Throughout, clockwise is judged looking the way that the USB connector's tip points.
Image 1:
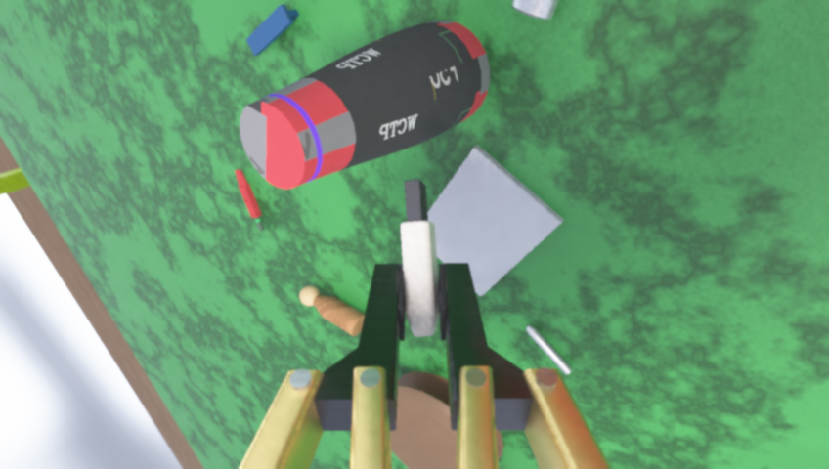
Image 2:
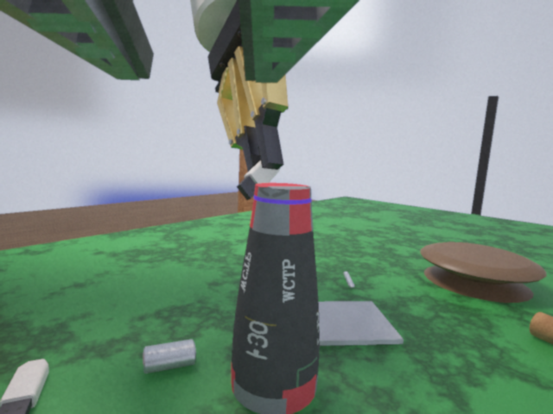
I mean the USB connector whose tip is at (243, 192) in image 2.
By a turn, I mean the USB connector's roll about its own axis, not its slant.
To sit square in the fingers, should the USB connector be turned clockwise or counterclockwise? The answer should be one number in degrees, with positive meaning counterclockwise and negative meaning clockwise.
-9.8
